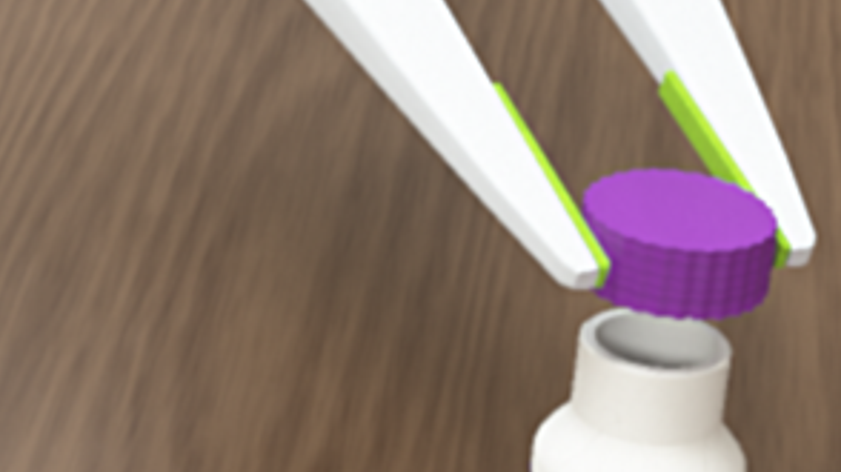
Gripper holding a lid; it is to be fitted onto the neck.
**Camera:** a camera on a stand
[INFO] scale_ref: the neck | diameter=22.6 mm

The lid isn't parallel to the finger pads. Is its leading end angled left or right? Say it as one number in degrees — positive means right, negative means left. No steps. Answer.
0

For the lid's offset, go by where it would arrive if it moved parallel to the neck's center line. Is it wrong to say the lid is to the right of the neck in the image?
No

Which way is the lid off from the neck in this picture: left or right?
right

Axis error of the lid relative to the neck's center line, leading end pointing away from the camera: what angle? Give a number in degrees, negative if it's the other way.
0
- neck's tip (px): (656, 340)
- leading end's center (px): (671, 277)
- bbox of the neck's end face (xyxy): [584, 308, 727, 373]
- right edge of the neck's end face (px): (728, 350)
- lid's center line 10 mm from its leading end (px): (680, 215)
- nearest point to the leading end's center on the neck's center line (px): (664, 276)
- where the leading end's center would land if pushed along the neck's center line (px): (662, 341)
